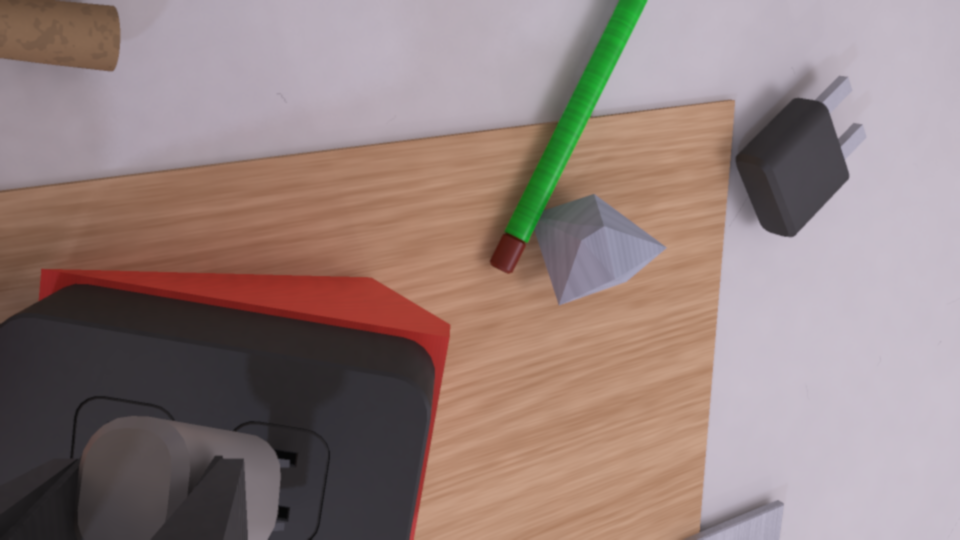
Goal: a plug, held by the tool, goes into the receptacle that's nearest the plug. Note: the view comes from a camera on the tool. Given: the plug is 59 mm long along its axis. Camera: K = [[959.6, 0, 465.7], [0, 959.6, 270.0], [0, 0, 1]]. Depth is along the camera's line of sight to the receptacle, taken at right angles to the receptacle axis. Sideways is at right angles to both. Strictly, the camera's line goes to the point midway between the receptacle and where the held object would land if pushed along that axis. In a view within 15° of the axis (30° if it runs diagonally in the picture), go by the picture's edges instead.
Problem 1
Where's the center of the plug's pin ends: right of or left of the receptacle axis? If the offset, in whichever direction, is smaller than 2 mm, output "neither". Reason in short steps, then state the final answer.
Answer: Tip at (273, 494), receptacle at (273, 484)
Gap along the axis ≈ 5.1 mm
Pushed straight in, it lands at (277, 484)
Its miss has a component of 3.5 px right
Scale that way ≈ 4.69 px/mm
Offset = 3.5 / 4.69 = 0.7 mm
Final answer: neither
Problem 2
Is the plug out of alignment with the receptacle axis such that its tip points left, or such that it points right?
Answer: Right
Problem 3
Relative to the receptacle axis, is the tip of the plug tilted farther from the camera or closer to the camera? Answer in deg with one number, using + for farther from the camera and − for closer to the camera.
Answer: +19
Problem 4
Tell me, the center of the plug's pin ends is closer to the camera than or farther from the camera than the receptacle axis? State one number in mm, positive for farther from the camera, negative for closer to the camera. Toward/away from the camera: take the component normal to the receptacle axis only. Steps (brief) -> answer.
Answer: Tip at (273, 494), receptacle at (273, 484)
Gap along the axis ≈ 5.1 mm
Pushed straight in, it lands at (277, 484)
Its miss has a component of 1.9 px closer to the camera
Scale that way ≈ 4.33 px/mm
Offset = 1.9 / 4.33 = 0.4 mm
Final answer: -0.4
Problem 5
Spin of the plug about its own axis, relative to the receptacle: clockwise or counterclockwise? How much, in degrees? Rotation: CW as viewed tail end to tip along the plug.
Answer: 10° counterclockwise
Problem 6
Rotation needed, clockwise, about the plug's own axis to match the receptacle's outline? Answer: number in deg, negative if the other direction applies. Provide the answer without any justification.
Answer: +10
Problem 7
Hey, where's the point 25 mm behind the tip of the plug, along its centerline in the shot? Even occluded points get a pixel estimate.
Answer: (222, 493)
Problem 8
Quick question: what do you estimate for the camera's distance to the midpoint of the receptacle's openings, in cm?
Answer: 21.5 cm
